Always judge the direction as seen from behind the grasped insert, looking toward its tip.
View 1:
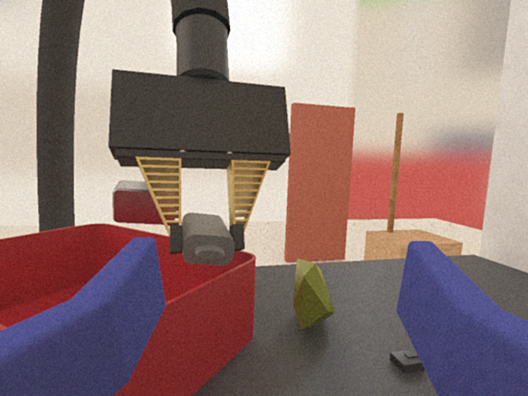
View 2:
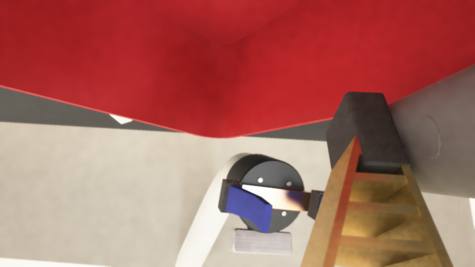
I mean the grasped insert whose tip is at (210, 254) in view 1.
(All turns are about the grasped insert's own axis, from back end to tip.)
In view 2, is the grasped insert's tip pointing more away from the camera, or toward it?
away
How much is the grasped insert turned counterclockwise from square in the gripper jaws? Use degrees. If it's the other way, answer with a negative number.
7
